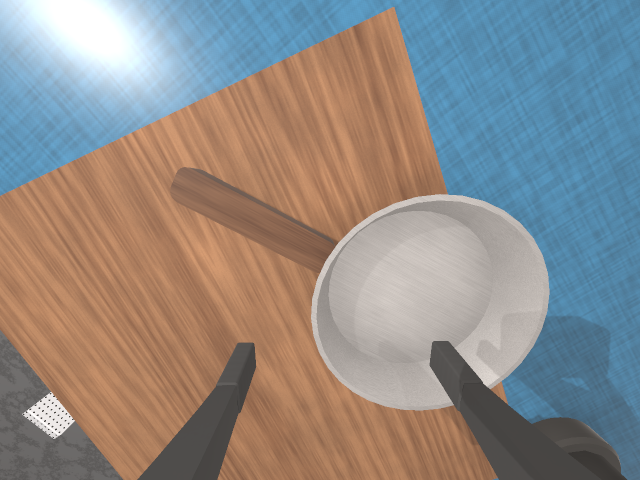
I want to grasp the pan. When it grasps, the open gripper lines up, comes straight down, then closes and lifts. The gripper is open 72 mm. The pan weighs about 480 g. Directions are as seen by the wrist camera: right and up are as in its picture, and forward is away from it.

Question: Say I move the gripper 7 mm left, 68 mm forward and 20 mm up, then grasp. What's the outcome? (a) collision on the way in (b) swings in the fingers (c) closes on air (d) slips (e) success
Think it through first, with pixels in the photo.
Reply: Open fingertips: (271, 279) and (374, 278)
Their height above the table: 19 mm
Way in: clear.
The fingers overlap it by 17 mm from their tips.
Width at the pads: 11 mm
Once gripped, the pads press on it about 20° from head-on.
Weight: about 480 g
Center of mass: (406, 293), 65 mm horizontally from the middle of where it's gripped
That's more twist than the pads can resist.
Answer: b
